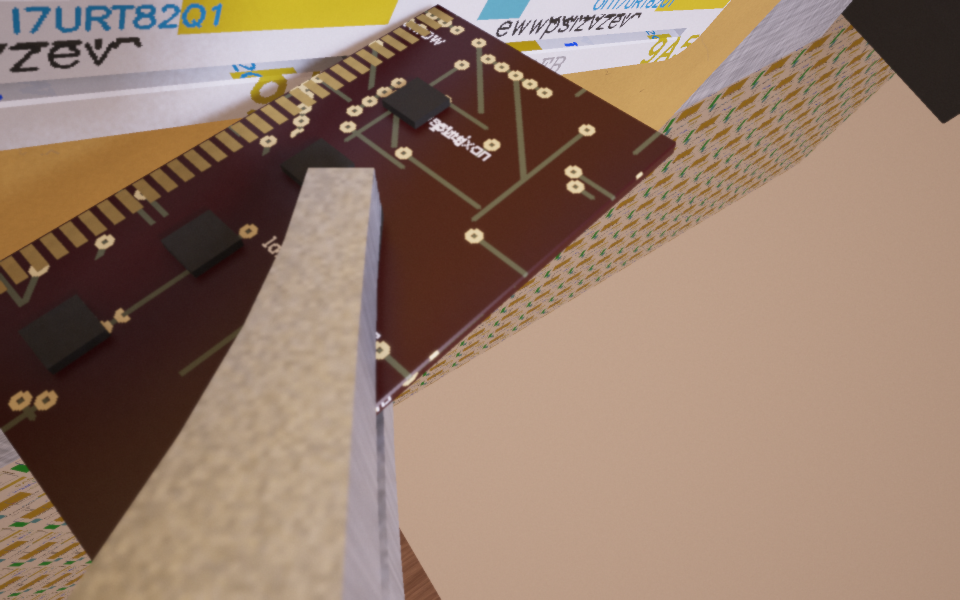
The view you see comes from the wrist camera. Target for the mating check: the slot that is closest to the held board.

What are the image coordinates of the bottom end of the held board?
(225, 133)
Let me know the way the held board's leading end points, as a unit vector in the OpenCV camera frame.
[-0.72, -0.57, 0.39]
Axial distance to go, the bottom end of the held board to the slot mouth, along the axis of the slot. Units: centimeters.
0.80 cm
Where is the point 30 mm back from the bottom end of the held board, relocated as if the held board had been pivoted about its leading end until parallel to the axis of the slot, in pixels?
(361, 358)
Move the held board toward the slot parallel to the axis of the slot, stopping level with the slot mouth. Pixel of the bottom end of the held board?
(192, 80)
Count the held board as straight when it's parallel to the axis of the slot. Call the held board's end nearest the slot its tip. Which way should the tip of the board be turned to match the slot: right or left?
Right
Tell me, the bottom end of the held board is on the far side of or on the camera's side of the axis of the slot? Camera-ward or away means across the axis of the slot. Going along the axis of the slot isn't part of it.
far side
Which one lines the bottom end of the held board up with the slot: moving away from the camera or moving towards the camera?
towards
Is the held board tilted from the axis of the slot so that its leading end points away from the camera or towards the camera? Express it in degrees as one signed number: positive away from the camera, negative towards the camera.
14.1
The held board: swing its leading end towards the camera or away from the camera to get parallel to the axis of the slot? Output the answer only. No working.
towards
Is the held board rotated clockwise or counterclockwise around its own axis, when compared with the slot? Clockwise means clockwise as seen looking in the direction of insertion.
counterclockwise
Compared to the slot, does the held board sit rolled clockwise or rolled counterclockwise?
counterclockwise
